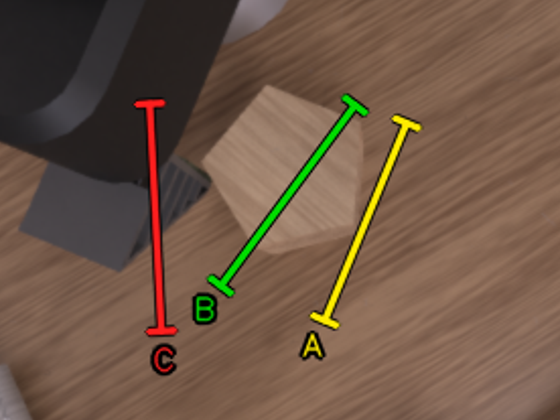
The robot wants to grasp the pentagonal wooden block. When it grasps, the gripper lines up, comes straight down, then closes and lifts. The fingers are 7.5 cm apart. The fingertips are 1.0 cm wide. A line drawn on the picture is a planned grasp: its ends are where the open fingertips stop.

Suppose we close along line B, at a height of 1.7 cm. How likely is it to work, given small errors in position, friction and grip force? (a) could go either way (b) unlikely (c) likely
c
